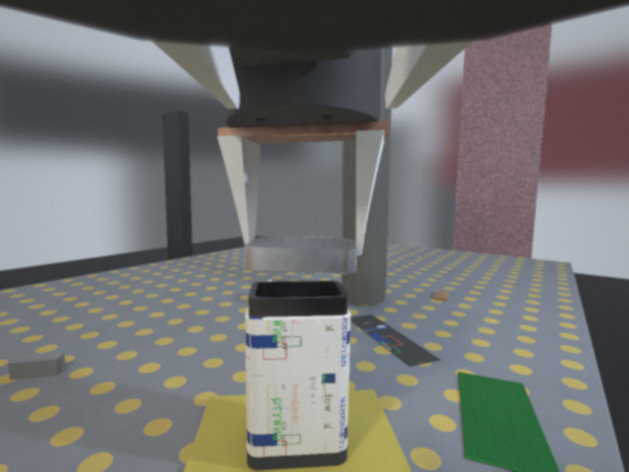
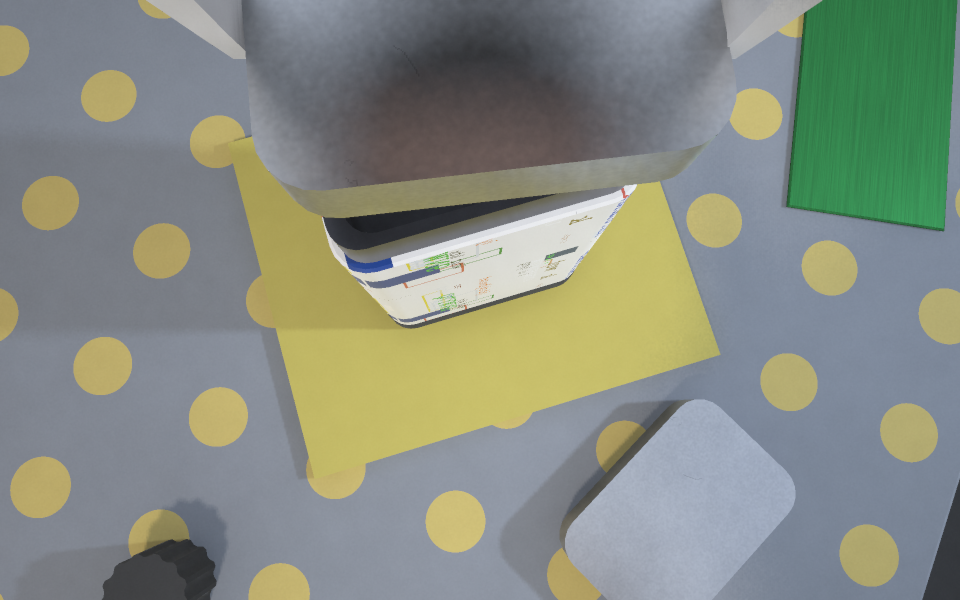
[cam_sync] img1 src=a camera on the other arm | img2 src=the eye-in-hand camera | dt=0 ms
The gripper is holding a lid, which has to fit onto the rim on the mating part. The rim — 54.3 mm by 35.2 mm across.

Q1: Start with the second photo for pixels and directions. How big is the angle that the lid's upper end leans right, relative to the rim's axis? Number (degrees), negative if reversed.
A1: 0
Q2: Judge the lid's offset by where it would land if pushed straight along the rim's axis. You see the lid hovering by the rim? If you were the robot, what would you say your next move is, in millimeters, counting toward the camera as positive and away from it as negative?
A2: +0.9 mm
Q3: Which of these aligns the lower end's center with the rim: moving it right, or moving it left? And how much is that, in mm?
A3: left, 2.6 mm
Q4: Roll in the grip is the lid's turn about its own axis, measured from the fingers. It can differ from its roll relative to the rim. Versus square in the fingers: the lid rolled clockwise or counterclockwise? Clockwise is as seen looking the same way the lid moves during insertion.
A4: counterclockwise
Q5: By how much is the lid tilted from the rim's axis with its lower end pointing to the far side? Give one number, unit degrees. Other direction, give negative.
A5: 0
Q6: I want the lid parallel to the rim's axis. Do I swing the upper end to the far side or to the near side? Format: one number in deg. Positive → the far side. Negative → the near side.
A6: 0
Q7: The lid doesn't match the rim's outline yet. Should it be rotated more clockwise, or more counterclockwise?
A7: It should be rotated more counterclockwise.
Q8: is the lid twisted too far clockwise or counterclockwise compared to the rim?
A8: clockwise
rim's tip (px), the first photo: (297, 288)
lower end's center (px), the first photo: (302, 264)
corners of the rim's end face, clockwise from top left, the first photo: (252, 281), (339, 280), (349, 297), (247, 299)
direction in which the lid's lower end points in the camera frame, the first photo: [-0.01, 0.99, 0.12]
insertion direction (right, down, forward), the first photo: [-0.01, 0.99, 0.12]
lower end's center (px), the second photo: (483, 63)
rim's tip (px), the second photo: (466, 112)
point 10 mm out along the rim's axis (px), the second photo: (465, 84)
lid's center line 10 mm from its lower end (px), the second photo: (484, 25)
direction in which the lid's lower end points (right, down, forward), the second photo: [-0.01, 0.15, 0.99]
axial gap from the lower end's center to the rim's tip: 14.5 mm
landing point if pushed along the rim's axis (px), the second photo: (481, 106)
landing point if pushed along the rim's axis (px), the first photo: (302, 288)
